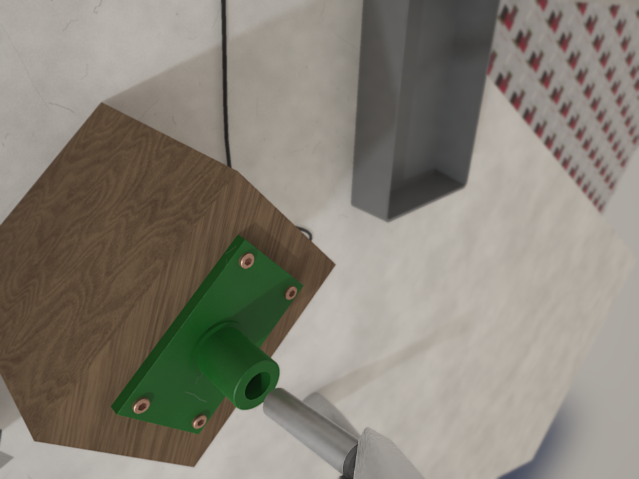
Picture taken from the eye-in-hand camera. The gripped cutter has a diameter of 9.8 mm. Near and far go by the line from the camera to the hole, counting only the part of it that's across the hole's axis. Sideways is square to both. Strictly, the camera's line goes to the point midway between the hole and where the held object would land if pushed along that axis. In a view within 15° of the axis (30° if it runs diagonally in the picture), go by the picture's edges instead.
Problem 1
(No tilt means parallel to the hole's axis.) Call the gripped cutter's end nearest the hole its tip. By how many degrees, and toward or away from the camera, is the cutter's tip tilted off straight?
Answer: 12 degrees, away from the camera.
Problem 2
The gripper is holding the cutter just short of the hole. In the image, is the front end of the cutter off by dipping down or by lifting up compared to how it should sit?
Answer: down
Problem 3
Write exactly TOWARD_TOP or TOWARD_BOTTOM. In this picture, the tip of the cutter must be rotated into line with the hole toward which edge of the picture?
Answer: TOWARD_TOP
